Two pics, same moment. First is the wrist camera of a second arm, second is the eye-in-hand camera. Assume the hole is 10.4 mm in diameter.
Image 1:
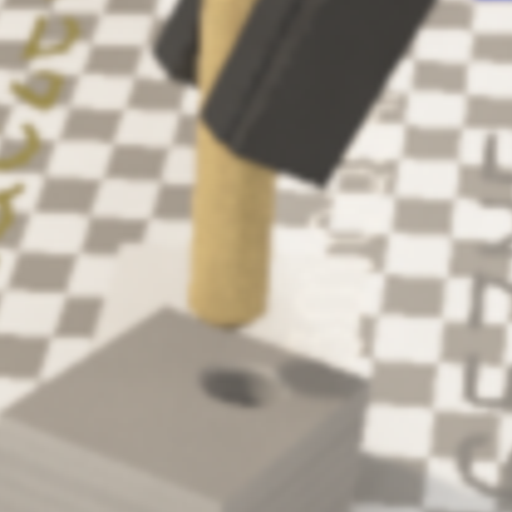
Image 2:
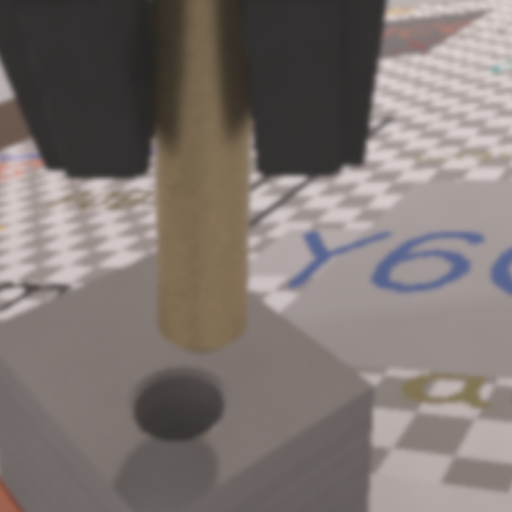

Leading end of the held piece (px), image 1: (227, 317)
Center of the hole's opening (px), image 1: (243, 383)
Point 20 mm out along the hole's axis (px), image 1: (262, 236)
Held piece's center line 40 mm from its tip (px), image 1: (246, 4)
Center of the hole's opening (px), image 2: (178, 402)
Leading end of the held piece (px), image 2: (202, 333)
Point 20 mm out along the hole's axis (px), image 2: (171, 252)
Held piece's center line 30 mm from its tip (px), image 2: (203, 84)
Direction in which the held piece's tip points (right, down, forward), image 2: [-0.03, 0.95, 0.32]
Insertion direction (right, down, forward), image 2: [0.00, 0.93, 0.37]
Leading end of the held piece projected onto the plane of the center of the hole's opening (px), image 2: (204, 389)
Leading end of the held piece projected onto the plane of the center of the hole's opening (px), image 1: (220, 374)
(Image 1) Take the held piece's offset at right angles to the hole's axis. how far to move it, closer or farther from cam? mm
closer, 2 mm
